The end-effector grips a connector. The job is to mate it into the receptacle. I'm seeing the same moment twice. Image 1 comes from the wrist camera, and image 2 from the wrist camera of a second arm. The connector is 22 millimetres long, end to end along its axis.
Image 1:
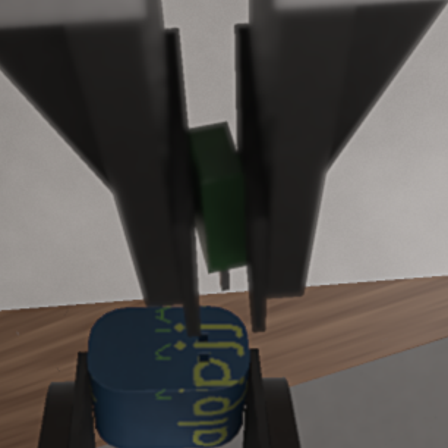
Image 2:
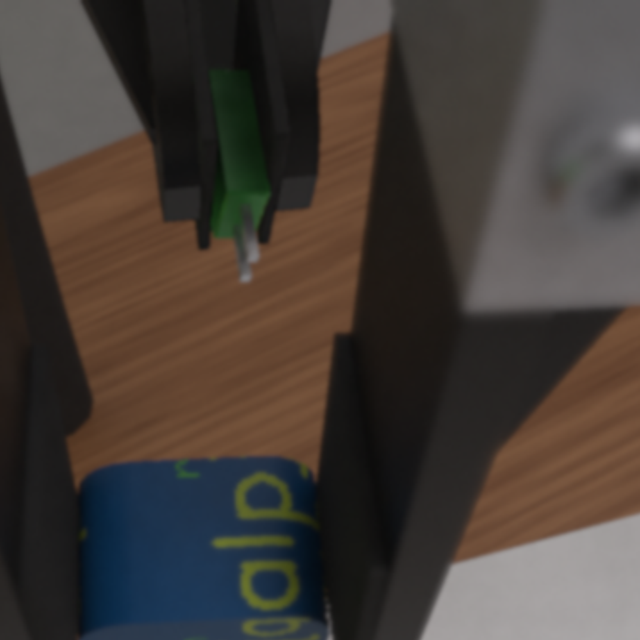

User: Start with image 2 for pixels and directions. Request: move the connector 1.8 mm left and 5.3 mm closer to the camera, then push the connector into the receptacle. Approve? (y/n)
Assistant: No. That move goes the wrong way. Swing the connector's back end 4° right and 5° farther from the camera, pivoting on its tip. Turn it 10° clockwise, as seen from its back end. Shift the connector 1.8 mm left and 5.3 mm farther from the camera. Then push it straight in.
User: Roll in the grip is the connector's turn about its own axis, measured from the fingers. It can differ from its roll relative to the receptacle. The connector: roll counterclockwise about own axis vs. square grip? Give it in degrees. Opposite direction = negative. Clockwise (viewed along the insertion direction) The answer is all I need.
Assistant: 10
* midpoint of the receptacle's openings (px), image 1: (203, 347)
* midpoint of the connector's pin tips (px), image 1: (221, 275)
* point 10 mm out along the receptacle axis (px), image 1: (205, 303)
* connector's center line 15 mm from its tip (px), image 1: (217, 195)
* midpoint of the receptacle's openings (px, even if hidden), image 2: (247, 488)
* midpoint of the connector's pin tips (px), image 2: (249, 268)
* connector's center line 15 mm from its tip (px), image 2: (230, 149)
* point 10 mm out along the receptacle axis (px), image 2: (241, 401)
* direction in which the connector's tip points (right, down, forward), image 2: [0.13, 0.94, -0.32]
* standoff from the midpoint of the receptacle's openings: 22.5 mm
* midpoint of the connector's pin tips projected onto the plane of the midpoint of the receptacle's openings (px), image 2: (264, 463)
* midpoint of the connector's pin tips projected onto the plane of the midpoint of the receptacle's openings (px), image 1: (215, 378)
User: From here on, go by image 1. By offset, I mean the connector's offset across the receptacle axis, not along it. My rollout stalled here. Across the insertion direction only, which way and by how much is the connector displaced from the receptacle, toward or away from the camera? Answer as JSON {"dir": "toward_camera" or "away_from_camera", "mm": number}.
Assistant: {"dir": "toward_camera", "mm": 5.2}
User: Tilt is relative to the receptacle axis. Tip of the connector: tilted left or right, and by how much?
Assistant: Right by 4°
